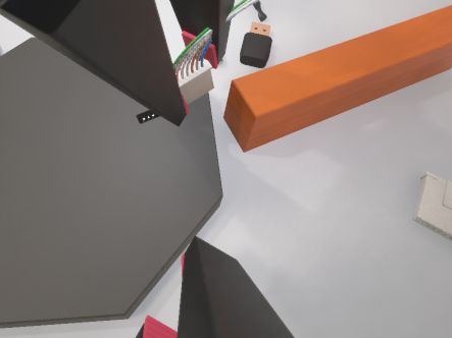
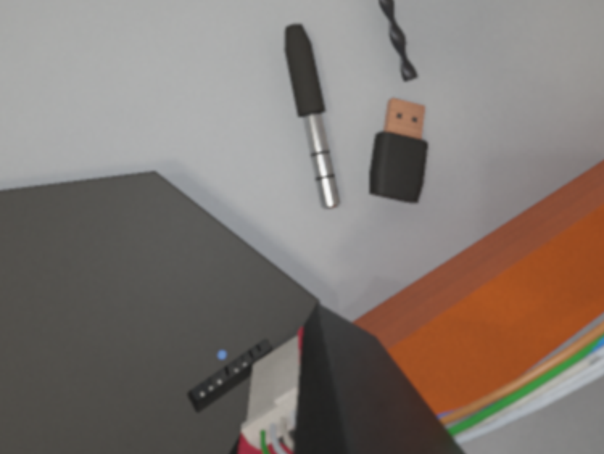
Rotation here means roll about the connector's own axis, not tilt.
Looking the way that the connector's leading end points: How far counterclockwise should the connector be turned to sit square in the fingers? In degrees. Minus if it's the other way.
27
